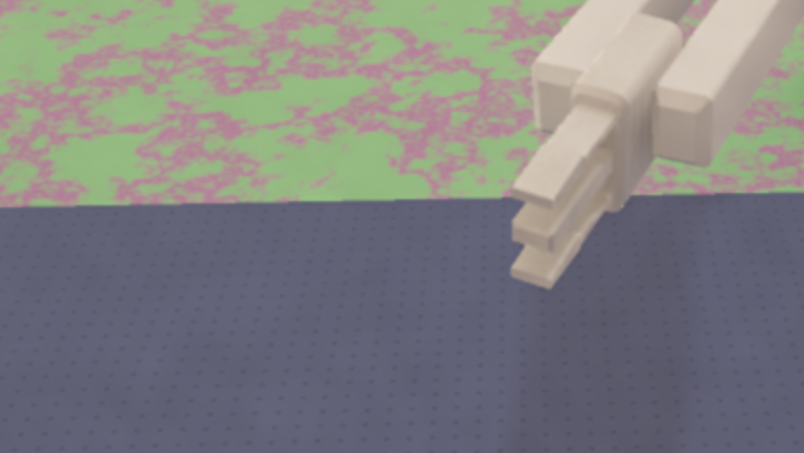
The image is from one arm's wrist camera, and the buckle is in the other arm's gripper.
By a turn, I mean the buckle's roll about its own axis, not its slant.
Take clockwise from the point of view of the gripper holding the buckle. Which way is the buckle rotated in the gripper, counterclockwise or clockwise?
counterclockwise
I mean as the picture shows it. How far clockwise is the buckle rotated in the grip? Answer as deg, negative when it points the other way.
+5
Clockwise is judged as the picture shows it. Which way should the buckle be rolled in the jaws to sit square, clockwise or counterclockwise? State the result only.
counterclockwise
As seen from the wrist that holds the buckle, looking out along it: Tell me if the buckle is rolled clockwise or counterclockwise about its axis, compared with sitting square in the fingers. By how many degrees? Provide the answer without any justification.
5° counterclockwise
